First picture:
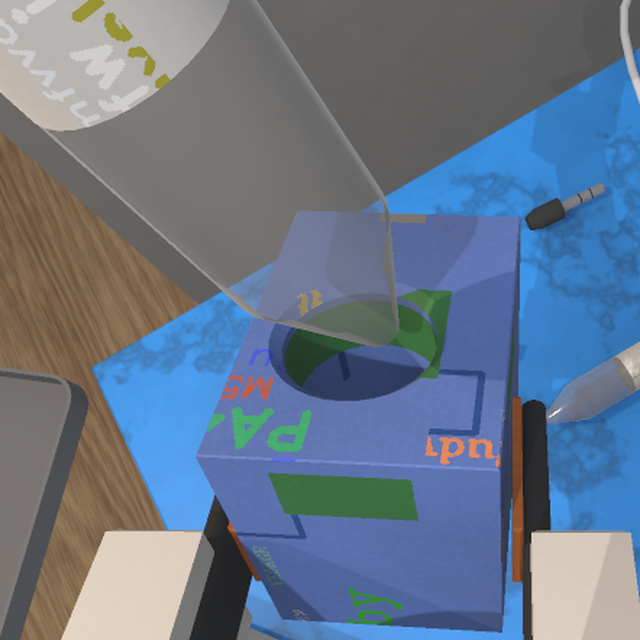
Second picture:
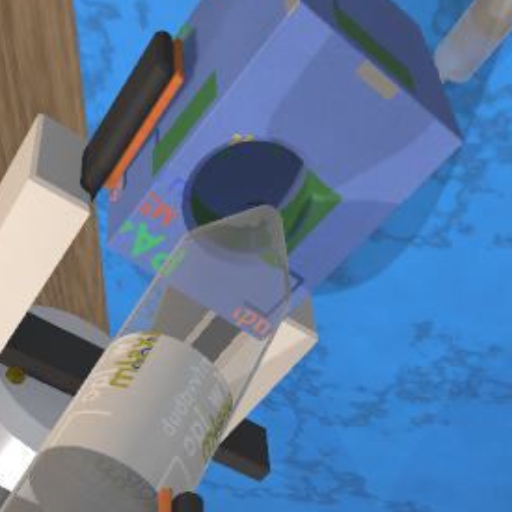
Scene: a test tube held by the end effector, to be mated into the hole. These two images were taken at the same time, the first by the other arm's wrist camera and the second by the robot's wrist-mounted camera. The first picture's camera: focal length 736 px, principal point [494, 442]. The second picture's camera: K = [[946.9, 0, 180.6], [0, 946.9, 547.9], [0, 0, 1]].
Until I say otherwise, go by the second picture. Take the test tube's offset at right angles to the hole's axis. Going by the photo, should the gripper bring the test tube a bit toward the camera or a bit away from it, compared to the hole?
A bit toward the camera, 2.8 mm.
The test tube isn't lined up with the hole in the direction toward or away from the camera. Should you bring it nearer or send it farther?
Nearer
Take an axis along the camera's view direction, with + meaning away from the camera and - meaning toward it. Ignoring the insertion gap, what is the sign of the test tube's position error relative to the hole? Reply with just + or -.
+
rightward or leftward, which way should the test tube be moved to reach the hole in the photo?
leftward
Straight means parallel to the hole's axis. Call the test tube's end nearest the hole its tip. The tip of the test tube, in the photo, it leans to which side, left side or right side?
right
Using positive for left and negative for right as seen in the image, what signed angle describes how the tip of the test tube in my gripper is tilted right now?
-23°
